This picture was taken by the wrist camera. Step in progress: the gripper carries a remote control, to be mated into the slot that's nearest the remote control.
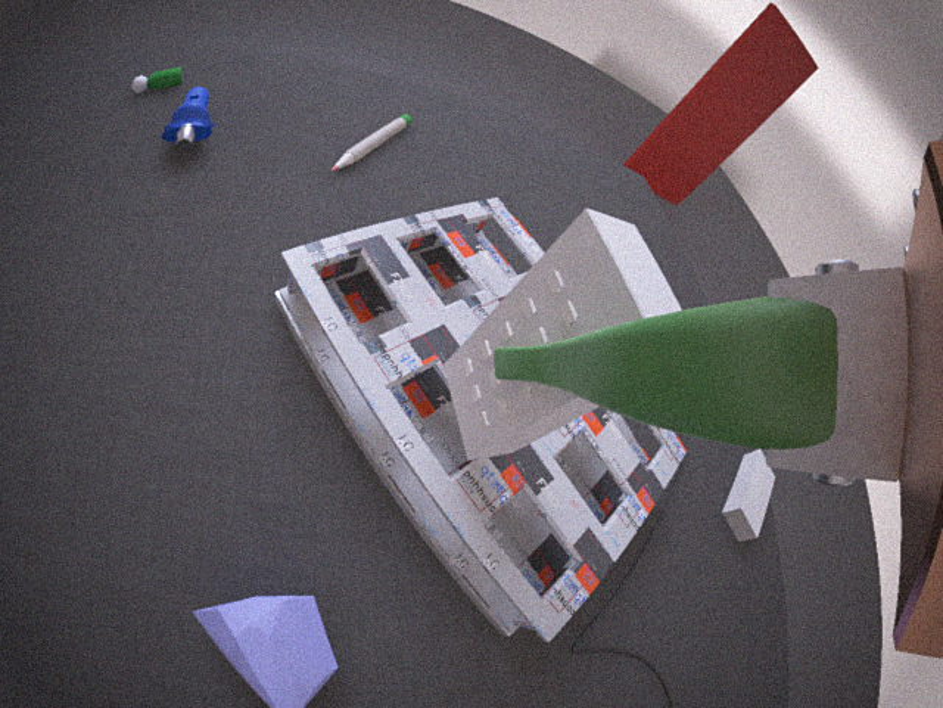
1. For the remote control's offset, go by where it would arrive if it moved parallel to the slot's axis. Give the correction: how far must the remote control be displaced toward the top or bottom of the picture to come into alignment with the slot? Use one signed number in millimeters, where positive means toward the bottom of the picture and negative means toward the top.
-1.1 mm
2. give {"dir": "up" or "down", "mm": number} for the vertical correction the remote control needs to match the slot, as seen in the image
{"dir": "up", "mm": 1.1}
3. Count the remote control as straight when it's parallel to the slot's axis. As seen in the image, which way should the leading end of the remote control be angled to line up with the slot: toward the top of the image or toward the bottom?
top
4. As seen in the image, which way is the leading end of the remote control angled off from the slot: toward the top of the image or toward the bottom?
bottom
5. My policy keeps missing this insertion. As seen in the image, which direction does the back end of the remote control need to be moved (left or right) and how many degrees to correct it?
Left, 2 degrees
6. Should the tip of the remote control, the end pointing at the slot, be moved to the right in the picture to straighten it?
Yes
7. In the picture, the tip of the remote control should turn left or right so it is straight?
right
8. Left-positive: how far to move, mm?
7.2 mm
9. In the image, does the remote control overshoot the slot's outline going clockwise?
Yes.
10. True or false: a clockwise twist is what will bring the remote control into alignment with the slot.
False
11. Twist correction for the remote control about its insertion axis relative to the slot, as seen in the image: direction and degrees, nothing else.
counterclockwise 24°
